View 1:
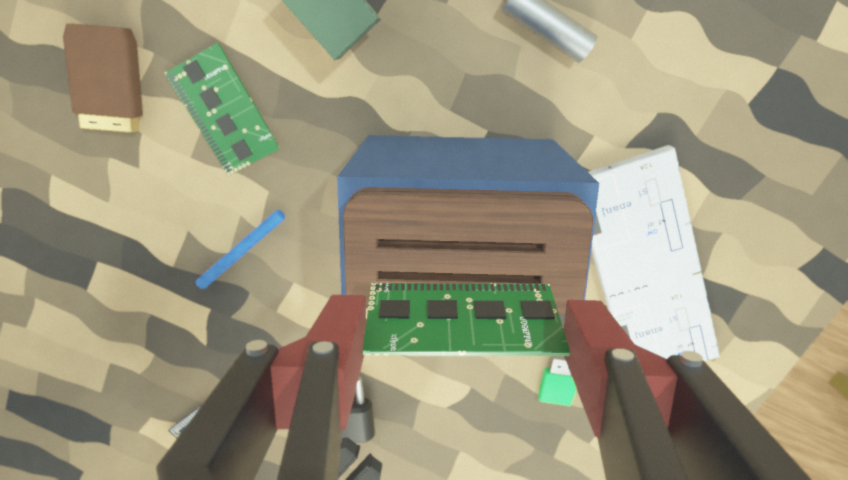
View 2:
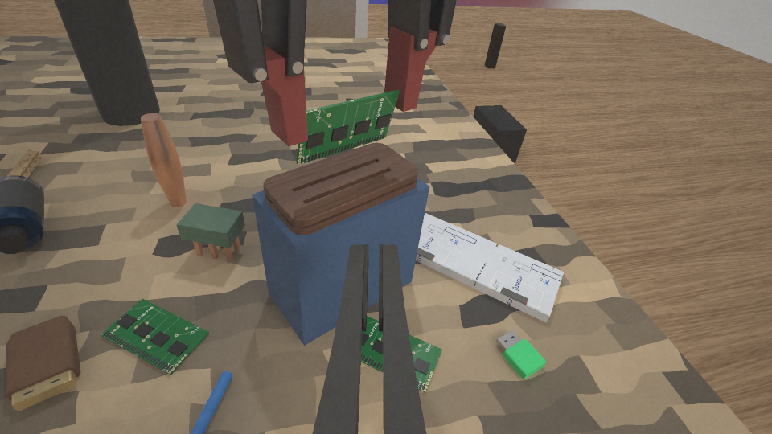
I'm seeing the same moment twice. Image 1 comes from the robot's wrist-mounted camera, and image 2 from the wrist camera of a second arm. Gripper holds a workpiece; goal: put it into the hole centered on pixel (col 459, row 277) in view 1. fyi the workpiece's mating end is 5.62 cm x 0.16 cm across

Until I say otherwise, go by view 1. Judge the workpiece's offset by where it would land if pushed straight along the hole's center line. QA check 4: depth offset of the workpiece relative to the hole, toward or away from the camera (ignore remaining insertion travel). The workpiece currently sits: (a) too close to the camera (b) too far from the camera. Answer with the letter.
a
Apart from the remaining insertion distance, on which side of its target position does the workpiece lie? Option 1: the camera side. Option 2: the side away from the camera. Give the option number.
1
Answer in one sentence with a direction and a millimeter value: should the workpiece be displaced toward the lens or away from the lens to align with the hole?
It should be displaced 6 mm away from the lens.
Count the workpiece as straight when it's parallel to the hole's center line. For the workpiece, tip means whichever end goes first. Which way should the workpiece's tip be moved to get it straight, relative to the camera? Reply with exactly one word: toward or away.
away
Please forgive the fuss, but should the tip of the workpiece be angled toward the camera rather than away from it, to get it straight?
No
